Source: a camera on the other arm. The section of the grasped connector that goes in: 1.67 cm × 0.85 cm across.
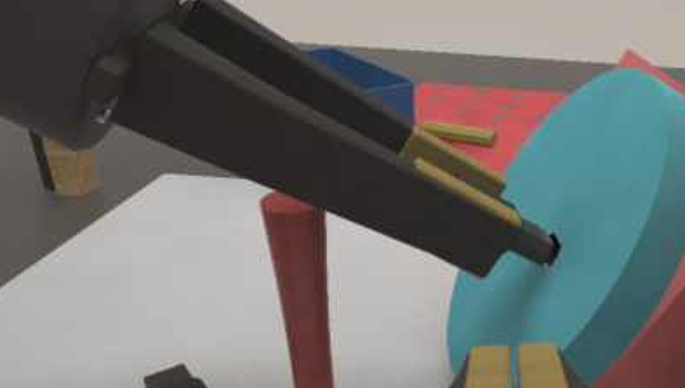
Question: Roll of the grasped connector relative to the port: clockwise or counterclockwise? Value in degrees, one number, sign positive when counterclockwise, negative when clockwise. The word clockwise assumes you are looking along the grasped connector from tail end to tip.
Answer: -1
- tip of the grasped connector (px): [542, 246]
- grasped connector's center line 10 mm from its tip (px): [521, 235]
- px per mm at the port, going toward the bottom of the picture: 2.7
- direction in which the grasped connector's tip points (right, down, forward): [0.84, 0.40, 0.37]
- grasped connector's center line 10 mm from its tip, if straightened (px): [520, 234]
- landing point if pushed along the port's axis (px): [550, 250]
